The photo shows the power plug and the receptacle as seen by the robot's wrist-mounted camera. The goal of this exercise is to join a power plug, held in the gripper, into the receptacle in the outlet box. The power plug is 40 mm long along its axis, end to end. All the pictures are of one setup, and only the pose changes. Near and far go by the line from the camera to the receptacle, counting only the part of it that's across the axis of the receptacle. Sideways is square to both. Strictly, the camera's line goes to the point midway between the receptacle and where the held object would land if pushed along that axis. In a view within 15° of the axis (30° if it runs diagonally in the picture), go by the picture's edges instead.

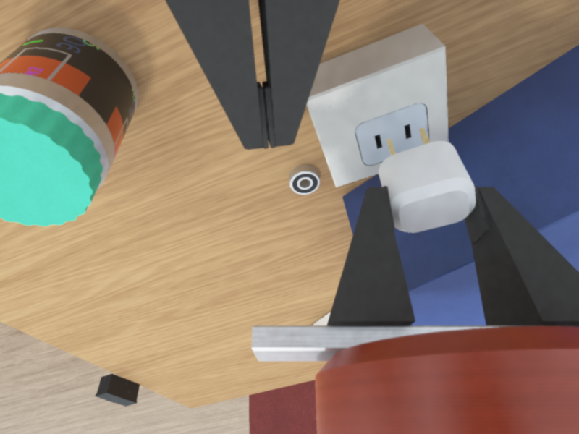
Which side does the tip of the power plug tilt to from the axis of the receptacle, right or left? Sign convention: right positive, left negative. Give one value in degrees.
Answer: 5

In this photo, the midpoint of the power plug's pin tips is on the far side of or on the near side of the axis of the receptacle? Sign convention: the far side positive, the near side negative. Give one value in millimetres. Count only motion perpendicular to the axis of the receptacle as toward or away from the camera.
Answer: -4

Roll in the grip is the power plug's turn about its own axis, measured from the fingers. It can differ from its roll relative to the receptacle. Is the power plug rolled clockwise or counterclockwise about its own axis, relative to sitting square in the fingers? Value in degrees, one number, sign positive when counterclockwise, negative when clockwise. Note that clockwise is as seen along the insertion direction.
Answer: 24

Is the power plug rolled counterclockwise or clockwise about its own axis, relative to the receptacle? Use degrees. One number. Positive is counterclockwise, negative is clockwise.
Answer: 4

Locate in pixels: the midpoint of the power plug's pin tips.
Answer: (405, 139)

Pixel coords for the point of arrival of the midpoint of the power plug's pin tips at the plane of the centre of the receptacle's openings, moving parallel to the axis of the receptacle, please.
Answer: (398, 125)

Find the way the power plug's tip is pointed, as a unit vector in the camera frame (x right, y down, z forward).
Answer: [0.00, -0.74, 0.68]

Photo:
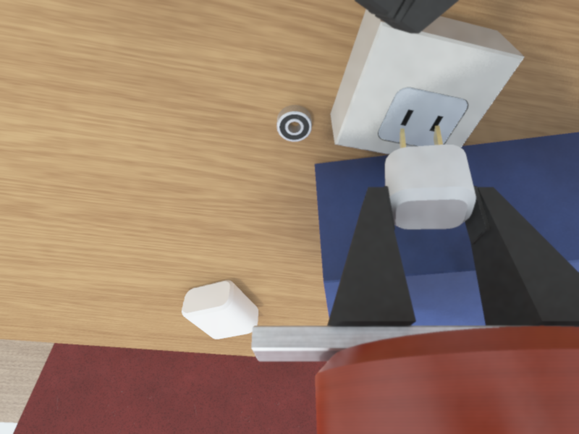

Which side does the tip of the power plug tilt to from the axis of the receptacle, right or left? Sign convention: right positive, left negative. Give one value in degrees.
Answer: 9

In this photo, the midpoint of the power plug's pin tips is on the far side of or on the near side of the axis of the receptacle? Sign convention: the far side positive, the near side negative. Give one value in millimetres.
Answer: 0

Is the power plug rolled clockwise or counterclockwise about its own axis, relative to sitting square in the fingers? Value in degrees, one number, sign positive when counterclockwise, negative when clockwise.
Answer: 12

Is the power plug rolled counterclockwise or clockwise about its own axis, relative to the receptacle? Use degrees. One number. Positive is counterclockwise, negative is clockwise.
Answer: 24

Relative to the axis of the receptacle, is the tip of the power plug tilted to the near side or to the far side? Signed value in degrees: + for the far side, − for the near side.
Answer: -1

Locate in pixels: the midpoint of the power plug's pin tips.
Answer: (418, 132)

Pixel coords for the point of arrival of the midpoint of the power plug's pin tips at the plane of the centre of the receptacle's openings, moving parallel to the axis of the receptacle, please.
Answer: (415, 124)

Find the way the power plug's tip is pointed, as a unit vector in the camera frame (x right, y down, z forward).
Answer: [0.12, -0.80, 0.59]

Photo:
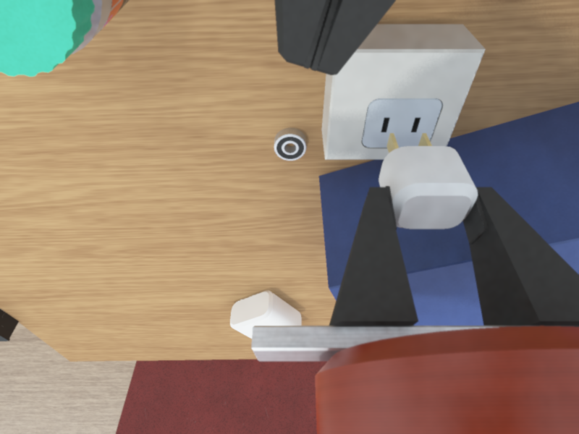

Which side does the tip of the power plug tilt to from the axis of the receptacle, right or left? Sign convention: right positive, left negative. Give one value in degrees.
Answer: 0

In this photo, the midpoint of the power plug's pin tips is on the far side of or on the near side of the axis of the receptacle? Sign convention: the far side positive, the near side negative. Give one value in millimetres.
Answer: 0

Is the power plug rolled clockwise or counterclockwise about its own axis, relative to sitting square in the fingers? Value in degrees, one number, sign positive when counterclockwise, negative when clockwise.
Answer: 0

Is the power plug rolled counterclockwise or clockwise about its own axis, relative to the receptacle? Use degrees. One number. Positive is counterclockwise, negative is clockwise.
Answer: 0

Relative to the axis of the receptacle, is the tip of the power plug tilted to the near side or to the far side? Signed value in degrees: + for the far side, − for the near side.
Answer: 0

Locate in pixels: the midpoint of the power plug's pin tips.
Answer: (405, 139)

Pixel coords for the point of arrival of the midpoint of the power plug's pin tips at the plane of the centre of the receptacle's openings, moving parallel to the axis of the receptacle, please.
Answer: (400, 125)

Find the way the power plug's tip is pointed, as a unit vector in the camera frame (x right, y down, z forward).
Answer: [0.00, -0.74, 0.68]
